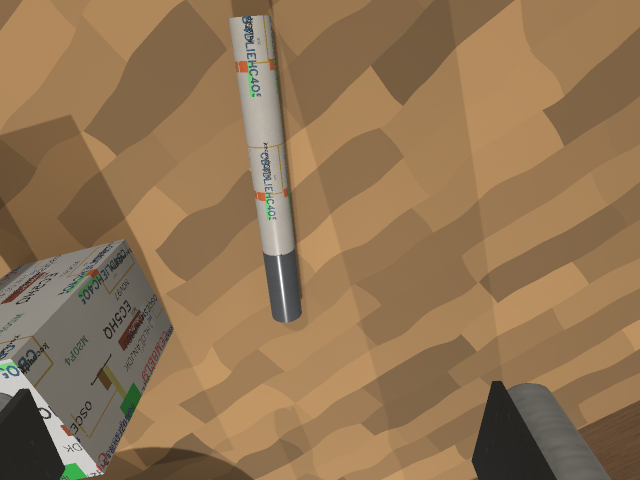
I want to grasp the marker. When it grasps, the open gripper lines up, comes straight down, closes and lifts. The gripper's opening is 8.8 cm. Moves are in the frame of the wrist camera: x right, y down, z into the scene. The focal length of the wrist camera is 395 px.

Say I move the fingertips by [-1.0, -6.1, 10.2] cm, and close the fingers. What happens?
It's held firmly, and lifts cleanly.

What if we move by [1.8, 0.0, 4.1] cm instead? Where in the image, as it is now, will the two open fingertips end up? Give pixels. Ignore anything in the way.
[200, 366] and [485, 361]
